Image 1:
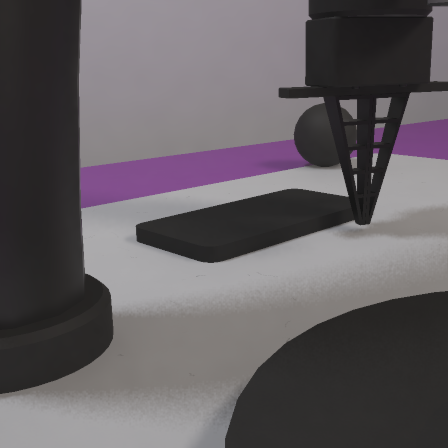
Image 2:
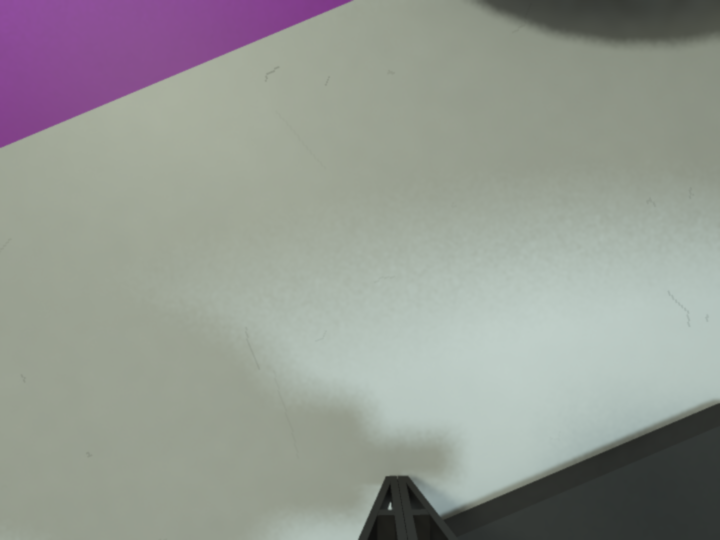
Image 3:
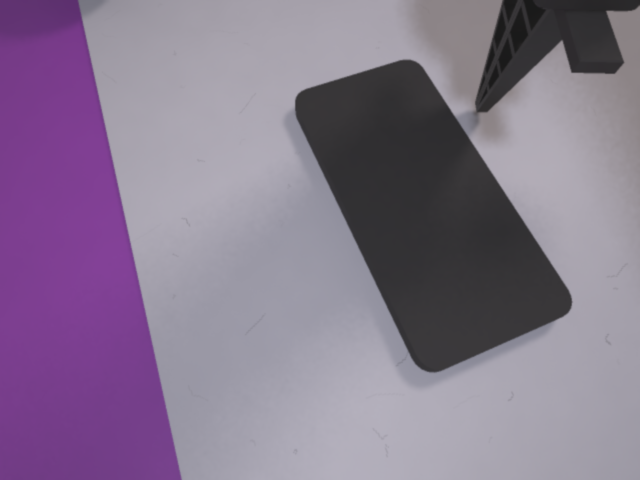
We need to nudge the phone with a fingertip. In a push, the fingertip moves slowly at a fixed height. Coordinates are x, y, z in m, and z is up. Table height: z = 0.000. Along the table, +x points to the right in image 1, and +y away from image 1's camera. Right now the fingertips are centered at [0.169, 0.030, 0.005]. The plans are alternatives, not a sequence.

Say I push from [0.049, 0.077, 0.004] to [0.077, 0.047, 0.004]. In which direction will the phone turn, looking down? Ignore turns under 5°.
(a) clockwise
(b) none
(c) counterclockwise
c

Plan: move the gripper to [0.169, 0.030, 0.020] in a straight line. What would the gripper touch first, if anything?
Nothing

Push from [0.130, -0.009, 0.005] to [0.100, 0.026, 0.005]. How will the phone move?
It slides, and turns clockwise by about 10° (seen from above).

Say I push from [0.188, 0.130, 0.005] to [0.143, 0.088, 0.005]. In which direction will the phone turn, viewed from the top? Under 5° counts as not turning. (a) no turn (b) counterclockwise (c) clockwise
a

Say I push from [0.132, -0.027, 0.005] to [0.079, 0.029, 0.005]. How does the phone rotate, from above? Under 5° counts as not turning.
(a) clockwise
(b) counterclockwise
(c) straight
a

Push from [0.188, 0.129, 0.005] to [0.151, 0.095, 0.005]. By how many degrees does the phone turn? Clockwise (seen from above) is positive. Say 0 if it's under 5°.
0
